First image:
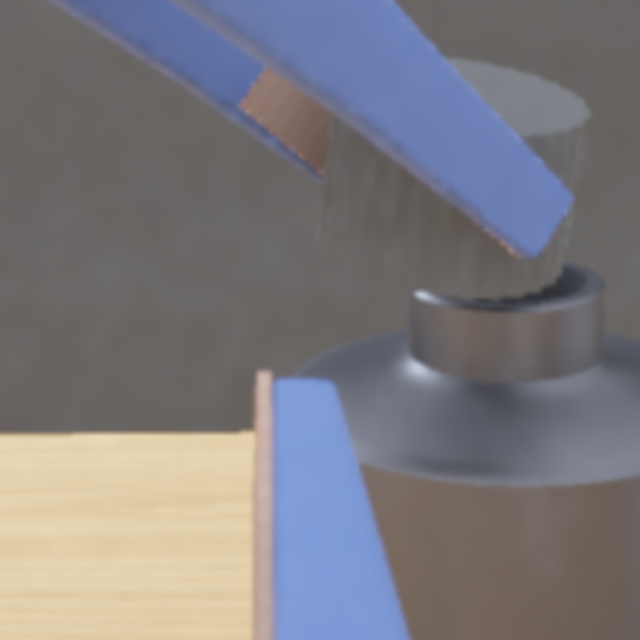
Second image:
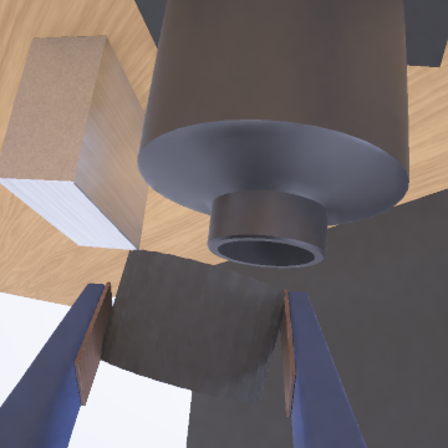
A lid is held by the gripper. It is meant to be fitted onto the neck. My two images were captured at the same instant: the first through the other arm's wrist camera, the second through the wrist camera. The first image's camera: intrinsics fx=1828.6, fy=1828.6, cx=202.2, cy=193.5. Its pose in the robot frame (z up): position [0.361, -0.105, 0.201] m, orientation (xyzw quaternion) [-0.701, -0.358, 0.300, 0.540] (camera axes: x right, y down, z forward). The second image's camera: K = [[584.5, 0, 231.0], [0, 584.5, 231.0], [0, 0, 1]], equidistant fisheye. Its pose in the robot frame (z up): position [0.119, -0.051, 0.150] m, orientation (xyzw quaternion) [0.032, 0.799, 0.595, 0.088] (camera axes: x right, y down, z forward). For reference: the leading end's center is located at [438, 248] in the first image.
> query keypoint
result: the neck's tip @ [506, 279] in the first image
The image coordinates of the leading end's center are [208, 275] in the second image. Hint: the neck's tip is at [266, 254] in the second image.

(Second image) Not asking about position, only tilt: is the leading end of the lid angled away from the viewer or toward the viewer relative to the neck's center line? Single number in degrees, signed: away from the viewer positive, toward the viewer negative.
-4

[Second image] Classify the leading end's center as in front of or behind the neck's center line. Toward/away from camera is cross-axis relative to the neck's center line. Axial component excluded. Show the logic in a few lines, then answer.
The second image: leading end at [208, 275], neck at [266, 254]
The first image: leading end at [438, 248], neck at [506, 279]
Let g be the gap along the axis, d the offset away from the second image's camera, and s the offset to the right in the second image
s ≈ -14.3 mm
In the second image it looks 6.3 mm out along the axis: 0.97 g + 0.25 d + 0.01 s = 6.3
In the first image it looks -10.7 mm across the axis (right is positive): 0.83 d - 0.56 s = -10.7
Solving: g = 12.5 mm, d = -22.5 mm
=> in front

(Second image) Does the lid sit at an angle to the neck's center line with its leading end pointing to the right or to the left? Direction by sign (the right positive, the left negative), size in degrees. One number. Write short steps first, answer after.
Leading end at [208, 275]
20 mm back along its center line: [185, 356]
If it were straight, that would be at [198, 359]
The difference has a component of 14.1 px to the left
At about 4.28 px/mm, that's 14.1 / 4.28 = 3.3 mm
Its back end leans asin(3.3 / 20) = 9° that way, so its leading end points to the right
=> 9

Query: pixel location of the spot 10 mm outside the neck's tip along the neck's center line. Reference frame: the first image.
[506, 223]

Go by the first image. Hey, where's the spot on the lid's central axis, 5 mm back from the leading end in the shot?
[442, 219]

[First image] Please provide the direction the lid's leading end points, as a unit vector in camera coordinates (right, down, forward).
[-0.10, 0.93, 0.35]

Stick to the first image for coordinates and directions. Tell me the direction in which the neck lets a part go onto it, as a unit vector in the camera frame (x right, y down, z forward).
[0.03, 0.97, 0.24]

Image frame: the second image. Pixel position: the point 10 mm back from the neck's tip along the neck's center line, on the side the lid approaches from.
[262, 289]

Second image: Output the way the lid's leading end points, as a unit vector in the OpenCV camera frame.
[0.26, -0.94, 0.20]

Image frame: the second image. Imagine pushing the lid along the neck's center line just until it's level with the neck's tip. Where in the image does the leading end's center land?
[213, 226]

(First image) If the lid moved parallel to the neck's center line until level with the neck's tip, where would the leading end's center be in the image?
[438, 322]

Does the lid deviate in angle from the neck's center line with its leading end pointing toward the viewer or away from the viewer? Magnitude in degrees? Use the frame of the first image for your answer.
away, 6°

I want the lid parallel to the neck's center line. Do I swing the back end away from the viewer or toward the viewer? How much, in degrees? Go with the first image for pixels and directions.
away, 6°
